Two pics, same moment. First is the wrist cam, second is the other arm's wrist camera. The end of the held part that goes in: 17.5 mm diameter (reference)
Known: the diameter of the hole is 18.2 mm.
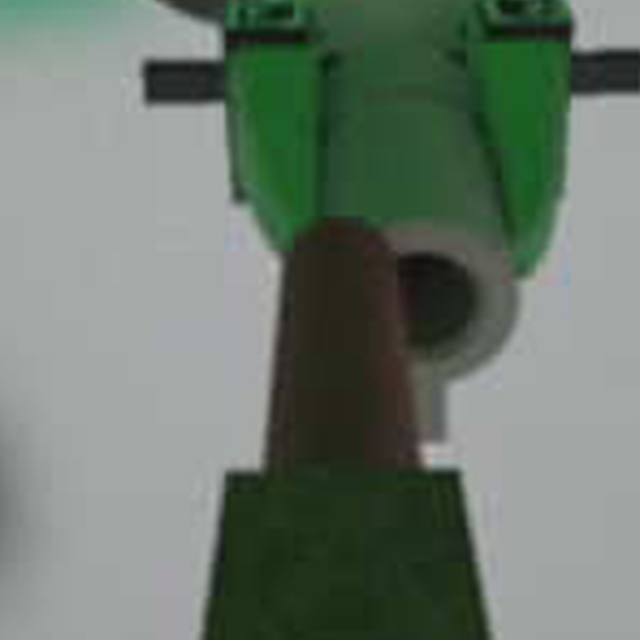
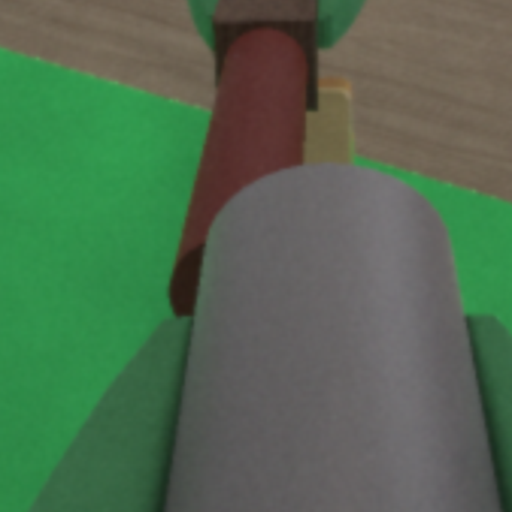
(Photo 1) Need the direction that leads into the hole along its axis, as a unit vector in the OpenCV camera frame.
[0.02, -0.42, 0.91]

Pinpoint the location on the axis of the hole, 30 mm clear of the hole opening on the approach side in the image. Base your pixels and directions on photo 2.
(325,113)

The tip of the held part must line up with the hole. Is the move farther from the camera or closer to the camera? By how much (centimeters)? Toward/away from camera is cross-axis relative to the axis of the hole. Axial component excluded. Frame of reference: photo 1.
0.87 cm farther

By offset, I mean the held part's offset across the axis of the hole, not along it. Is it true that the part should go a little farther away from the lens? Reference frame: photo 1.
Yes

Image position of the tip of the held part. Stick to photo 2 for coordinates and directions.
(234,294)

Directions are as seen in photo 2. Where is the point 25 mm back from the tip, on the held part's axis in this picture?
(248,191)

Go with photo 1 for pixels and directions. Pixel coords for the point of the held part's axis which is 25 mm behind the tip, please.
(340,342)

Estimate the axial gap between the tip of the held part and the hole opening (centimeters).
0.16

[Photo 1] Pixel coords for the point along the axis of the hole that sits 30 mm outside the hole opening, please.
(436,434)

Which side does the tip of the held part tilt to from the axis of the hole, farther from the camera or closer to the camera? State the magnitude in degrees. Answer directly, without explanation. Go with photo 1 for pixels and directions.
9.6° farther

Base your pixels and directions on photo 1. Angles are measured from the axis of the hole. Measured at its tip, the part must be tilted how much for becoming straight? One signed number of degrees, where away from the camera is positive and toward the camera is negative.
-9.6°

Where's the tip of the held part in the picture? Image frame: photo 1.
(338,269)

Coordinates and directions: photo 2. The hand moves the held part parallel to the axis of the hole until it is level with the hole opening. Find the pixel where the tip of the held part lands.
(233,304)

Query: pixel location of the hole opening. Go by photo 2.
(328,257)

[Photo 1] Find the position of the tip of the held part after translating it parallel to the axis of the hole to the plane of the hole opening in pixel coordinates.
(338,264)

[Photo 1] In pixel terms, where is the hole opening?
(420,307)

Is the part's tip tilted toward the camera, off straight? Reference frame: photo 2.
Yes.
